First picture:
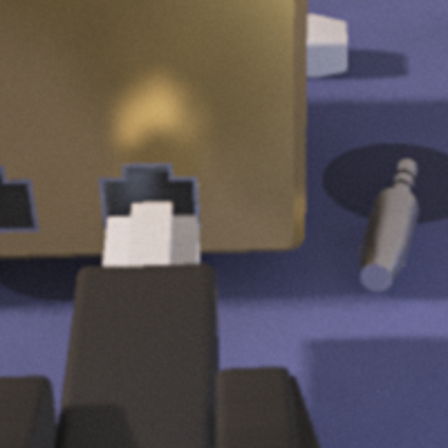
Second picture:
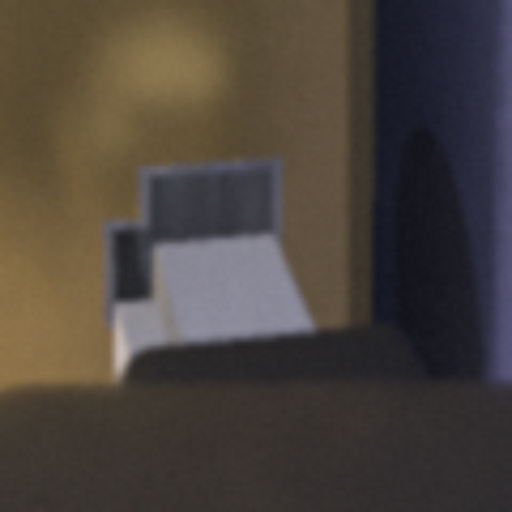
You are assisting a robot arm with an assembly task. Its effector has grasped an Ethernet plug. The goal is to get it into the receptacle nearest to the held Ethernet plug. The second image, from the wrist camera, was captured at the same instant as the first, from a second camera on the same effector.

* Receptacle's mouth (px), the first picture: x=150, y=203
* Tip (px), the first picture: x=154, y=235
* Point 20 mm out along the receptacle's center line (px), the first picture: x=144, y=286
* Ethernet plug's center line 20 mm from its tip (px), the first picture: x=149, y=333
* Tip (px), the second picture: x=213, y=333
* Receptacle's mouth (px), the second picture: x=211, y=267
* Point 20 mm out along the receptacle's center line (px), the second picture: x=260, y=444
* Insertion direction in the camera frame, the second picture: [-0.13, -0.24, 0.96]
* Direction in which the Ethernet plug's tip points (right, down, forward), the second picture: [-0.18, -0.24, 0.96]
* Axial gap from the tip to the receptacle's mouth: 10.1 mm
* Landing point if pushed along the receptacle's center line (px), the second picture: x=192, y=252
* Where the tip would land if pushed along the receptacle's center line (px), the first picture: x=157, y=196

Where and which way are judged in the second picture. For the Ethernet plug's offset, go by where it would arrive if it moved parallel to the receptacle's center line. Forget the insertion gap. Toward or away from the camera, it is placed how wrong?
Too much toward the camera
